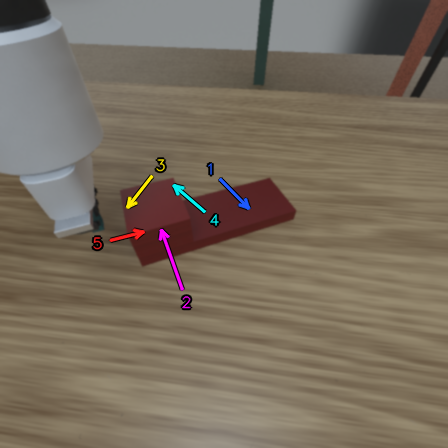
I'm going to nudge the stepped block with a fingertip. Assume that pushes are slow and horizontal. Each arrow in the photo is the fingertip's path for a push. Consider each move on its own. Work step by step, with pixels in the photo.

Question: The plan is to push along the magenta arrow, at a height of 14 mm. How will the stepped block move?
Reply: Center of mass: [192, 216]
Path: [182, 289] to [161, 230]
Looking along the push, its line passes 33 mm left of the center of mass.
Pushing on the left turns it clockwise.
Answer: It slides, and turns clockwise by about 35° (seen from above).

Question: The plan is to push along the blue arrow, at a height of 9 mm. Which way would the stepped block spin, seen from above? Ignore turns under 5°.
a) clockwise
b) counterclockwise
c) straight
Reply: Center of mass: [192, 216]
Path: [220, 179] to [248, 207]
Looking along the push, its line passes 61 mm left of the center of mass.
Pushing on the left turns it clockwise.
Answer: a
